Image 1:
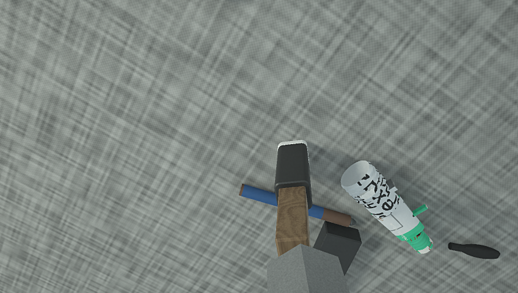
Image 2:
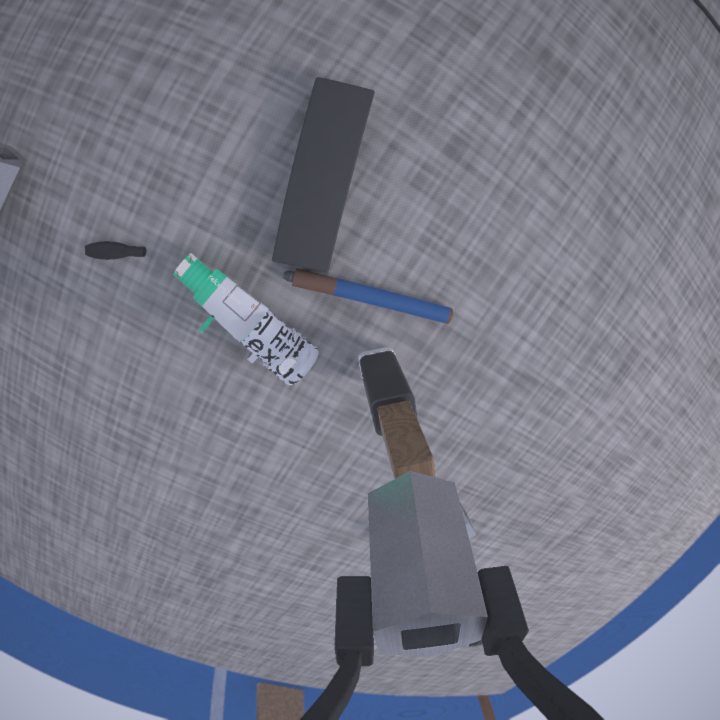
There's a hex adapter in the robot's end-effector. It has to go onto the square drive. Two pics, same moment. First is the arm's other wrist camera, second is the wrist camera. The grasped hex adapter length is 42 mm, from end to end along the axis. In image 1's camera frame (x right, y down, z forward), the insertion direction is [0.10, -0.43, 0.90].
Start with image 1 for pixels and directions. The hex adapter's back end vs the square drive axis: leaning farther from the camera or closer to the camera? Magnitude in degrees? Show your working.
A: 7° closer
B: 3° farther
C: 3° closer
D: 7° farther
If it were straight, the hex adapter would be seen about 47° from end-on
It's seen about 44° from end-on
Its back end leans 47 - 44 = 3° closer to the camera, so its leading end points farther from the camera
Answer: C

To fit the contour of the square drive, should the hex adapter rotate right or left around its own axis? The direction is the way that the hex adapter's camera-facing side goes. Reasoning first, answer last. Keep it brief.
Across its leading end, its midline runs from (269, 279) to (338, 272)
Matched to the square drive, that would run from (269, 280) to (338, 271)
So it's rolled about 2° right
Answer: left

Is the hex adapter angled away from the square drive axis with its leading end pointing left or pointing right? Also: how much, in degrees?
left, 6°

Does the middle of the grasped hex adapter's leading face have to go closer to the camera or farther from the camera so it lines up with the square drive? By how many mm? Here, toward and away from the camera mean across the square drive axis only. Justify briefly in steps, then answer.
Image 1: leading end at (303, 275), square drive at (293, 252)
Image 2: leading end at (412, 503), square drive at (416, 477)
Let g be the gap along the axis, d the offset away from image 1's camera, and s the offset to the right in image 1
s ≈ 3.6 mm
In image 1 it looks 7.9 mm out along the axis: 0.69 g + 0.72 d - 0.01 s = 7.9
In image 2 it looks 7.2 mm out along the axis: 0.68 g - 0.71 d - 0.18 s = 7.2
Solving: g = 11.5 mm, d = 0.0 mm
Answer: 0.0 mm
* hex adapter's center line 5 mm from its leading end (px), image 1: (305, 286)
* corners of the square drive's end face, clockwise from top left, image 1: (277, 242), (305, 240), (309, 261), (281, 263)
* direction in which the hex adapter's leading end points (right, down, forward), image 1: [0.00, -0.37, 0.93]
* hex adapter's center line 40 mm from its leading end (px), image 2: (429, 628)
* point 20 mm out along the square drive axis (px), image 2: (431, 522)
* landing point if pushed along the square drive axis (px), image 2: (404, 478)
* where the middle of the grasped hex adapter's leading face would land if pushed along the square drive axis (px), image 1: (302, 252)
